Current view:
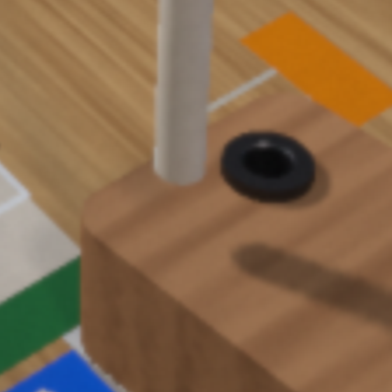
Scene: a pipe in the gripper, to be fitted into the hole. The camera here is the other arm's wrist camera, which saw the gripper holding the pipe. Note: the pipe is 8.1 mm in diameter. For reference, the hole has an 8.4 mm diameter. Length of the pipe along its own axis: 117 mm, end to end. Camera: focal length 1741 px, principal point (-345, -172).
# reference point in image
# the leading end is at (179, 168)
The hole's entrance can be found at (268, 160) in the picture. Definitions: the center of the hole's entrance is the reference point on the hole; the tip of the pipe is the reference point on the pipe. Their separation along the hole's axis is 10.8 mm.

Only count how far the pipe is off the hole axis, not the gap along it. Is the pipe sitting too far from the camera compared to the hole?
No

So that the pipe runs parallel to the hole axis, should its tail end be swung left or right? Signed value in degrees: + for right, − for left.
0

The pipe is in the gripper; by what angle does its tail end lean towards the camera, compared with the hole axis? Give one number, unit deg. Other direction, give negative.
0
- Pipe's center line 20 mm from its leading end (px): (183, 72)
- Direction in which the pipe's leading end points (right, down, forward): [0.12, 0.86, 0.50]
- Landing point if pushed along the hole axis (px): (177, 216)
